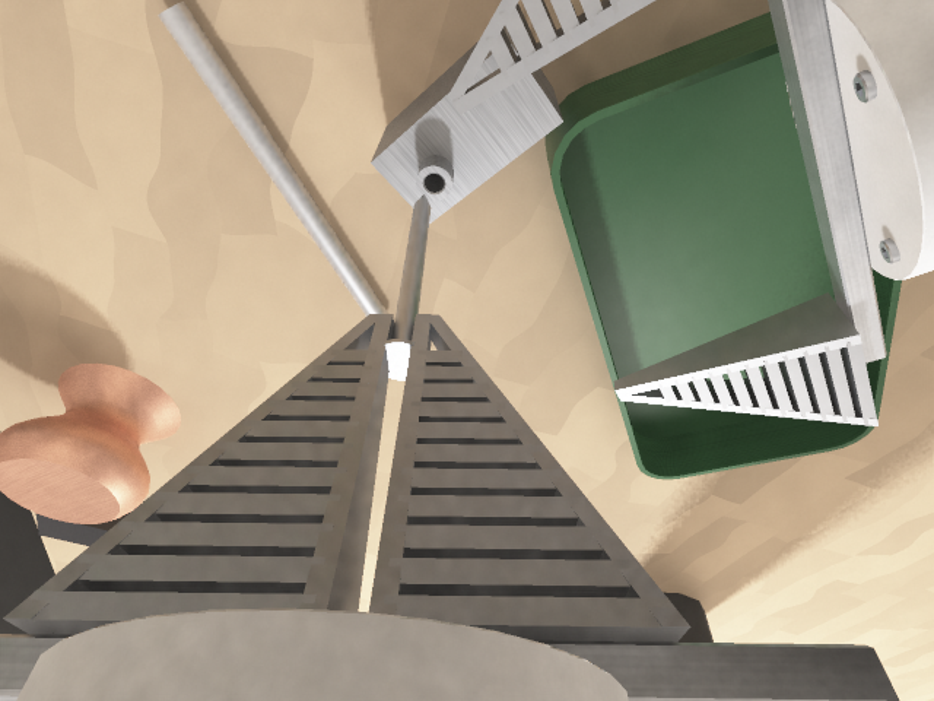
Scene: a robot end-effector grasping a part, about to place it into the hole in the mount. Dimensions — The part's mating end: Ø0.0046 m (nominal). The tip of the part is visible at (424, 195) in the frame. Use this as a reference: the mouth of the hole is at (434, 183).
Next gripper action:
Swing the part's tail end 2 deg closer to the camera, pivoting on its tip. Move the part 2.1 mm right and 1.2 mm closer to the camera. Then push it straight in.

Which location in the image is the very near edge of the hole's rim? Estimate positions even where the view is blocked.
(436, 174)

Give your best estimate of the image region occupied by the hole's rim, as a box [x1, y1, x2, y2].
[424, 174, 444, 193]

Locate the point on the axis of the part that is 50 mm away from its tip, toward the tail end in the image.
(407, 311)

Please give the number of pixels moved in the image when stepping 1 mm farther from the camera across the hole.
3.3

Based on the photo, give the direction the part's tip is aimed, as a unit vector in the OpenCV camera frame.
[0.01, -0.70, 0.72]

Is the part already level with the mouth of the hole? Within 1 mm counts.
No

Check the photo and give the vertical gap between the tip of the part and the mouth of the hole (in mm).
6.0 mm

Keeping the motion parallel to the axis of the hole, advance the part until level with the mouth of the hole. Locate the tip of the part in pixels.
(426, 186)
